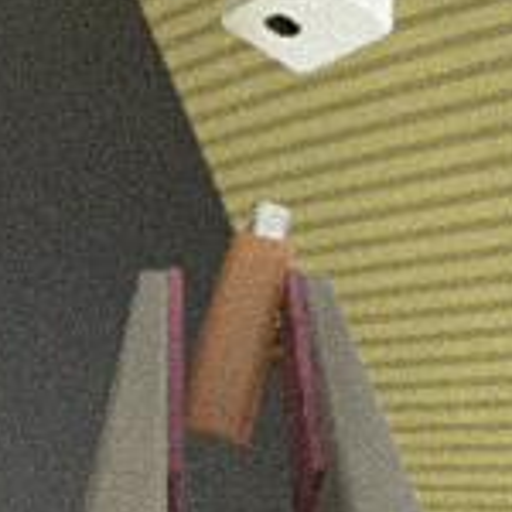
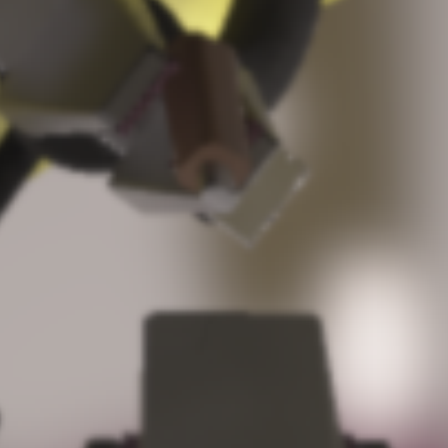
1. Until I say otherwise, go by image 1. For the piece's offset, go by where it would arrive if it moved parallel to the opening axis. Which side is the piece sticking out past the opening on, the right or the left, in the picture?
right
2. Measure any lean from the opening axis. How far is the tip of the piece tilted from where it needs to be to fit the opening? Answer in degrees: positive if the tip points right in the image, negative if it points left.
+9°
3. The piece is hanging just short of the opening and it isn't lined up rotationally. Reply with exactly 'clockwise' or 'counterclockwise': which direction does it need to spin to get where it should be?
clockwise
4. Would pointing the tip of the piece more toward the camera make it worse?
Yes
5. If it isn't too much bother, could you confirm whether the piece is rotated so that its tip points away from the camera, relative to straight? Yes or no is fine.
No
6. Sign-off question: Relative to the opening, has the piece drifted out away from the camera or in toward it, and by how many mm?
Out away from the camera, 1.8 mm
